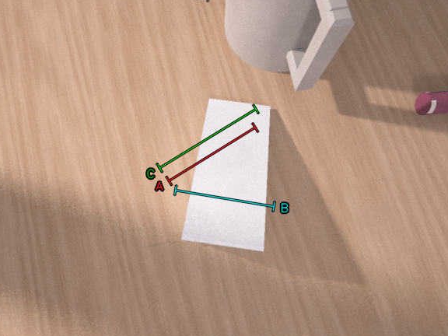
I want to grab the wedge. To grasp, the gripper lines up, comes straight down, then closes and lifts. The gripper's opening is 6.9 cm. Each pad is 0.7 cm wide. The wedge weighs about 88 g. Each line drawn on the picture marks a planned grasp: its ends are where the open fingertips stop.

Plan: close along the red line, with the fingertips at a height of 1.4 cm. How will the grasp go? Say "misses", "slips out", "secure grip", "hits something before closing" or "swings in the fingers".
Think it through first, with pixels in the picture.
Open fingertips: (168, 180) and (255, 127)
Way in: clear.
The fingers overlap it by 0.9 cm from their tips.
They meet a corner or a slope.
That's too steep for friction to hold.
Answer: slips out
